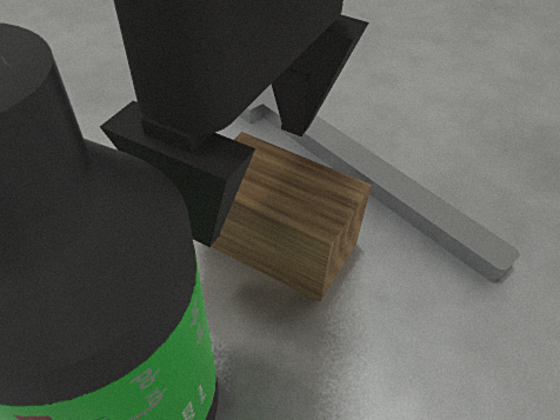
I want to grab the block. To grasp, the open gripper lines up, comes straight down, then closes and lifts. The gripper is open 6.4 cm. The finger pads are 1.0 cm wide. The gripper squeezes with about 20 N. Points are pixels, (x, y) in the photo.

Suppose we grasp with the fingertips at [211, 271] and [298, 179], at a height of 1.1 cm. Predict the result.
It's held firmly, and lifts cleanly.
